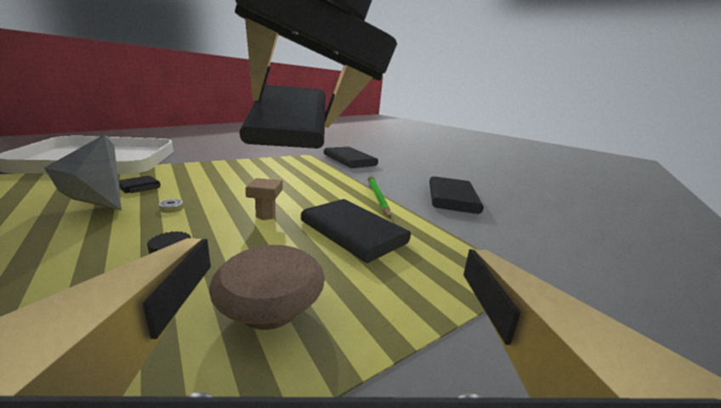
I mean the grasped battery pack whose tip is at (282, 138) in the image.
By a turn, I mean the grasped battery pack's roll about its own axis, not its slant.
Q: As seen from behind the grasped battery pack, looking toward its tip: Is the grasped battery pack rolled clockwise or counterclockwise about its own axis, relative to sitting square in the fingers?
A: Clockwise
